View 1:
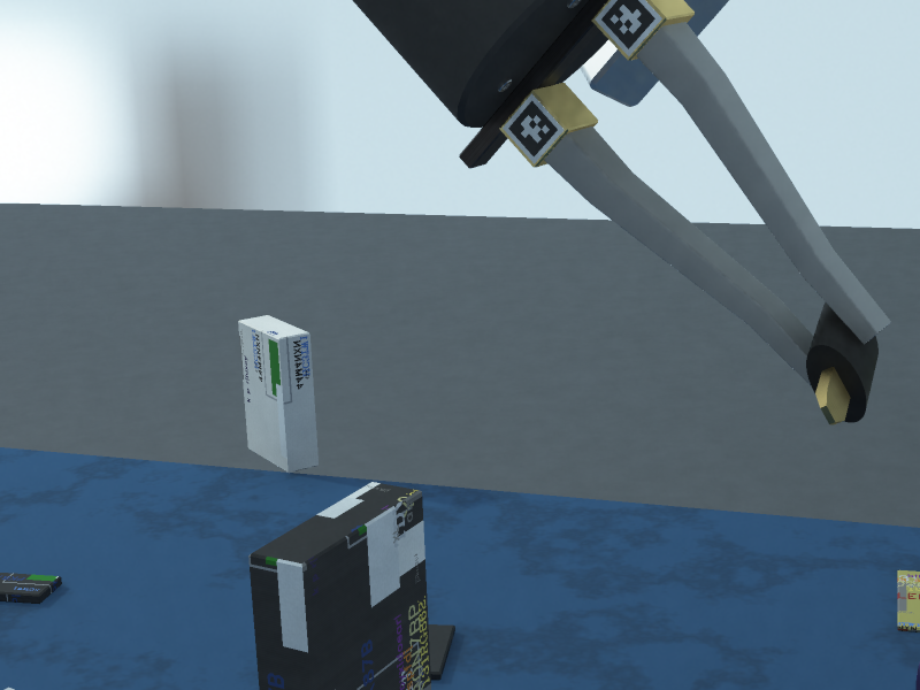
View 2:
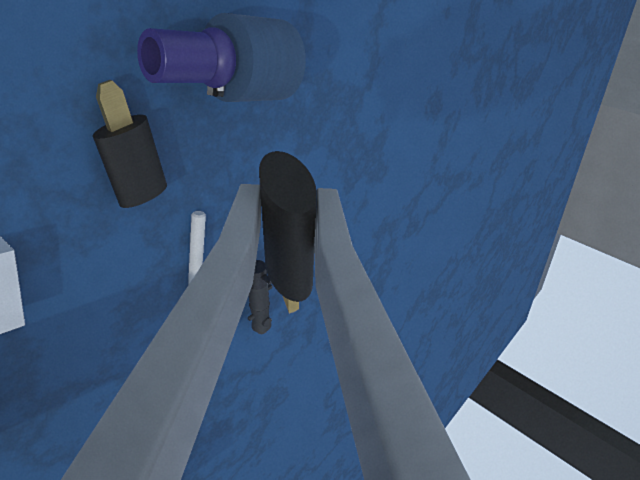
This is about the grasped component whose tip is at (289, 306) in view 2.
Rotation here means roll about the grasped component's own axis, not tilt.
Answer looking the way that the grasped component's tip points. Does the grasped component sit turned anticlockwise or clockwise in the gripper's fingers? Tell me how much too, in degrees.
19.7 deg anticlockwise
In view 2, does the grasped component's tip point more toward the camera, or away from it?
away
